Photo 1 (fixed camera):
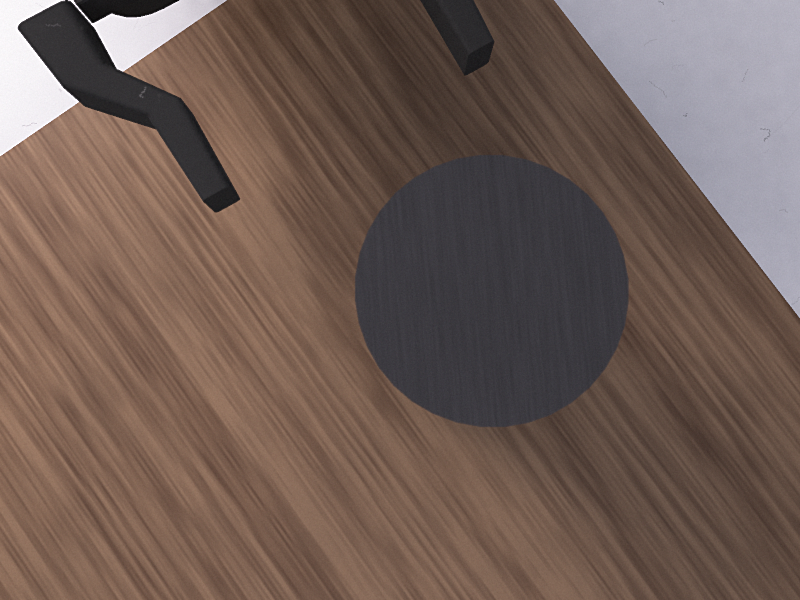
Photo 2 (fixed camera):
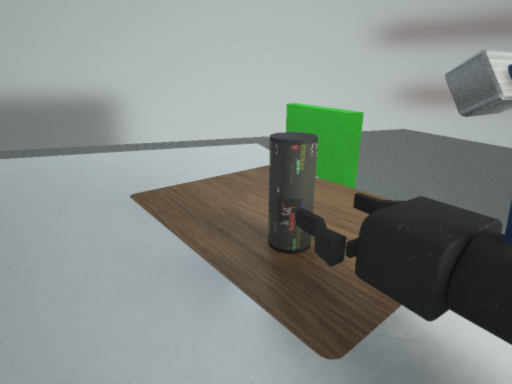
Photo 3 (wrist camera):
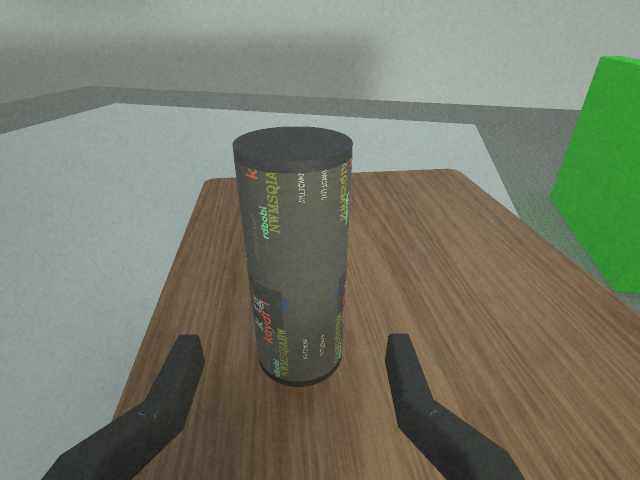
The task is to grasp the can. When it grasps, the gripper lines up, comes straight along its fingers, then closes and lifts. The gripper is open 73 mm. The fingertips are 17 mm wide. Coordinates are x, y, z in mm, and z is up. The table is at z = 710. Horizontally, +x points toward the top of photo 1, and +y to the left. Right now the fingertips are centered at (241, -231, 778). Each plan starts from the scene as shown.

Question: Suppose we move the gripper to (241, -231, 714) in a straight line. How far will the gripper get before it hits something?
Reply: About 38 mm

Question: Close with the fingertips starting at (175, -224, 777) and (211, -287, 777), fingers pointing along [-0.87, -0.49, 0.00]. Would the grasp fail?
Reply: No.

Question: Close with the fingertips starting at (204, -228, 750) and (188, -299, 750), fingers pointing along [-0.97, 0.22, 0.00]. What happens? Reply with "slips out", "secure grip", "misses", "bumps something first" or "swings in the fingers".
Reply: secure grip

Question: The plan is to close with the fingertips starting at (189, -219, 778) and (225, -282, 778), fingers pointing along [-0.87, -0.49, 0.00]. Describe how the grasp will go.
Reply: A finger catches its edge, and pushes it aside.

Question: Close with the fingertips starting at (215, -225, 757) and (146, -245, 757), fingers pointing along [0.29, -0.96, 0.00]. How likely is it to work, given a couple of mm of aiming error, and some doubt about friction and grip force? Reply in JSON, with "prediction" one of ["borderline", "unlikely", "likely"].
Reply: {"prediction": "unlikely"}

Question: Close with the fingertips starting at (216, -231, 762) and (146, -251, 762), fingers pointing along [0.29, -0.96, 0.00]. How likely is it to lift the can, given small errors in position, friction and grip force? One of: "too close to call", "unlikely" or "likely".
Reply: unlikely

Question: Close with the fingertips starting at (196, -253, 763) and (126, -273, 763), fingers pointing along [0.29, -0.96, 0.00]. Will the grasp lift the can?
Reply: No.

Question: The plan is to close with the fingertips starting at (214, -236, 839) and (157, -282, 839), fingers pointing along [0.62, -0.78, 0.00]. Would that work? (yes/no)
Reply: yes

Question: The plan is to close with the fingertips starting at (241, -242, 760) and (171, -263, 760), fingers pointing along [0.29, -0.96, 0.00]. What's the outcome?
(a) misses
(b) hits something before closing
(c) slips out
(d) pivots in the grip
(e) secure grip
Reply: b

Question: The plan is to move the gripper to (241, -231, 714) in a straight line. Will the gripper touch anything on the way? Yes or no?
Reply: Yes
